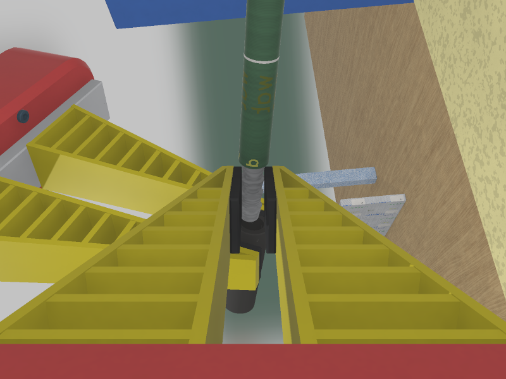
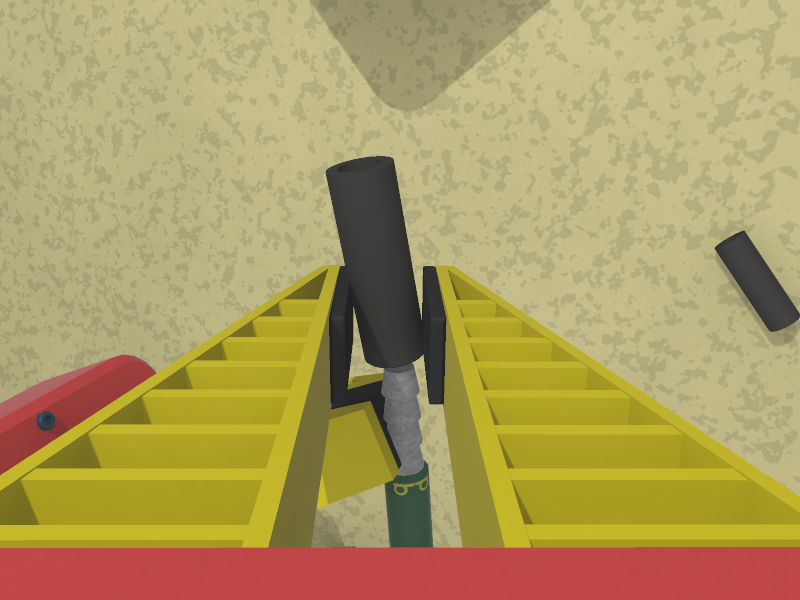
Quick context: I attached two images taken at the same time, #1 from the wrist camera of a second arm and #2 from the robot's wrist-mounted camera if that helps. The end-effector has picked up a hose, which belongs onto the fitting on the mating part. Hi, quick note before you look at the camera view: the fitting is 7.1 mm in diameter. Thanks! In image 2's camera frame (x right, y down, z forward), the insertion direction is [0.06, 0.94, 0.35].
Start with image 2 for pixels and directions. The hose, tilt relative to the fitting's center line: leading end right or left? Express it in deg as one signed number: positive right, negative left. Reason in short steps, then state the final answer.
Leading end at (395, 353)
30 mm back along its center line: (365, 196)
If it were straight, that would be at (384, 192)
The difference has a component of 18.8 px left
At about 5.9 px/mm, that's 18.8 / 5.9 = 3.2 mm
Its rear end leans asin(3.2 / 30) = 6° that way, so its leading end points right
Answer: 6
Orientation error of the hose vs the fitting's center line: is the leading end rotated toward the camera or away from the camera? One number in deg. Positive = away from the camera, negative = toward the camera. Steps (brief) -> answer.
If it were straight, the hose would be seen about 66° from end-on
It's seen about 63° from end-on
Its rear end leans 66 - 63 = 3° toward the camera, so its leading end points away from the camera
Answer: 3
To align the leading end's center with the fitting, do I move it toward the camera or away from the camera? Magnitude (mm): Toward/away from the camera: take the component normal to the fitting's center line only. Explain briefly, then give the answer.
Image 2: leading end at (395, 353), fitting at (398, 366)
Image 1: leading end at (252, 222), fitting at (249, 216)
Let g be the gap along the axis, d the offset away from image 2's camera, and s the offset to the right in image 2
s ≈ -0.4 mm
In image 2 it looks 2.4 mm out along the axis: 0.91 g + 0.42 d = 2.4
In image 1 it looks 1.0 mm across the axis (right is positive): 0.95 d + 0.3 s = 1.0
Solving: g = 2.1 mm, d = 1.2 mm
Answer: 1.2 mm toward
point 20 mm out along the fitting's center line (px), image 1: (246, 260)
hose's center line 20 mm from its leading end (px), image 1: (244, 269)
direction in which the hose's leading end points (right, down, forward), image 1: [0.14, -0.83, -0.55]
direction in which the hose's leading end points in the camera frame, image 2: [0.17, 0.91, 0.39]
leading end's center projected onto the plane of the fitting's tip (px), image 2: (396, 363)
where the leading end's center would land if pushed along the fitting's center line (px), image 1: (252, 217)
